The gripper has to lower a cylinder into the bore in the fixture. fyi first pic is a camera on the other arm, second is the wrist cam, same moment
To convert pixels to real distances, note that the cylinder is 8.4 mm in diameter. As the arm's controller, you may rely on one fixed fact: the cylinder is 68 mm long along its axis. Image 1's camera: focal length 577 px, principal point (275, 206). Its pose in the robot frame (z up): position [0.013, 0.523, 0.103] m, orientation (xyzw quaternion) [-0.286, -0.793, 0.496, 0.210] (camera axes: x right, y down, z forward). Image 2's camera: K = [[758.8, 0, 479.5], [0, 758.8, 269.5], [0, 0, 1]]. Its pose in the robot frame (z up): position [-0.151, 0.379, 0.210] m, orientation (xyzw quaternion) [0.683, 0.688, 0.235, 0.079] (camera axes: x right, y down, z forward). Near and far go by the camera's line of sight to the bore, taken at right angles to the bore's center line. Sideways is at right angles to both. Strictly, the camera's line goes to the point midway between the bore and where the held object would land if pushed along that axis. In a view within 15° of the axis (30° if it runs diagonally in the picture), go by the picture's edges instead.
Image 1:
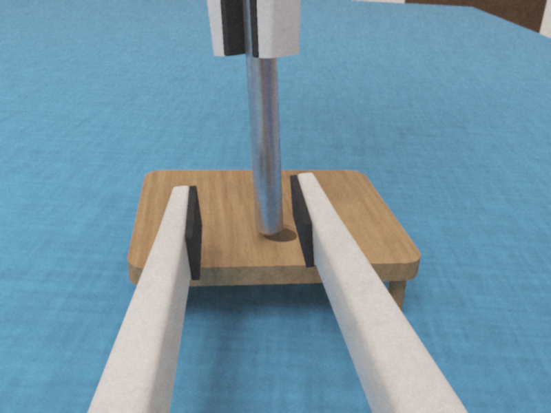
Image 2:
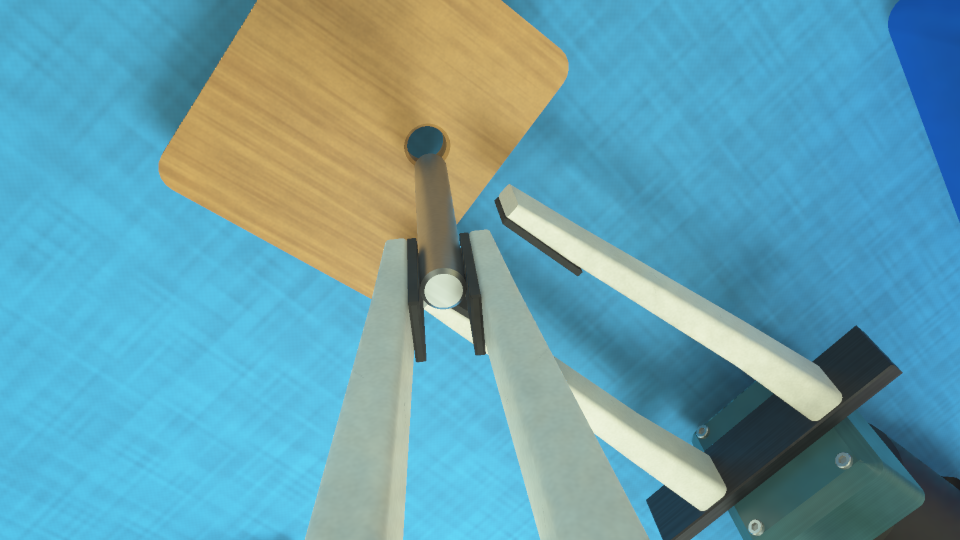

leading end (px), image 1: (269, 230)
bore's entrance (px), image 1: (280, 232)
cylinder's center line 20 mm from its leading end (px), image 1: (266, 166)
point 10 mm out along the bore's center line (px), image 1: (282, 202)
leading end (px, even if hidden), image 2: (430, 168)
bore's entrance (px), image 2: (427, 146)
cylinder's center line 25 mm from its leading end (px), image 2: (434, 203)
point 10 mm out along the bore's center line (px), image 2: (433, 158)
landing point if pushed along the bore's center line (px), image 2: (429, 165)
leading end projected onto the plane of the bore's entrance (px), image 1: (269, 237)
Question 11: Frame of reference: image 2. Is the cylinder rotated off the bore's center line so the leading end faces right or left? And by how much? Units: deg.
6° right
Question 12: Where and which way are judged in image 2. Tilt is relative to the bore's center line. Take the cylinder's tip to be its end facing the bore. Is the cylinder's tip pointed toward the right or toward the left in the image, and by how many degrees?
Toward the right, 6°
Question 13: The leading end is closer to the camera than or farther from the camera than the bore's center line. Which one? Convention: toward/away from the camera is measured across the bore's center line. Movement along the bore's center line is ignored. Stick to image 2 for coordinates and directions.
farther
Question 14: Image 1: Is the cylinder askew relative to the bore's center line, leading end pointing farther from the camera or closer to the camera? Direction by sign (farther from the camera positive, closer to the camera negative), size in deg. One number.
-5
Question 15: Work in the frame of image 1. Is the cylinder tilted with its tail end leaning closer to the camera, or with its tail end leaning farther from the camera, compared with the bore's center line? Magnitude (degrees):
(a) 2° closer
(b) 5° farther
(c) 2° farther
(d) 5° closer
b
